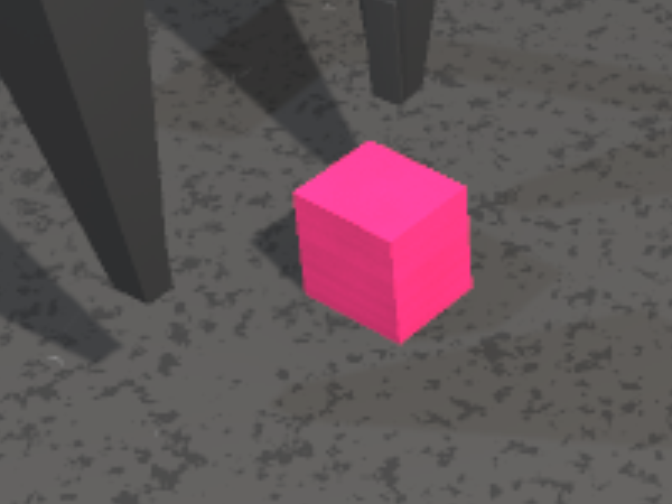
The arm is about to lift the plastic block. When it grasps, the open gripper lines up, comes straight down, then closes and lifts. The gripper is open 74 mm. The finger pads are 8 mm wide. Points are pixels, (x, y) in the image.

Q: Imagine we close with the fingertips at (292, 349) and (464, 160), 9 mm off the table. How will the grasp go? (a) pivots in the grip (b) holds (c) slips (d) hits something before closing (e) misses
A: b
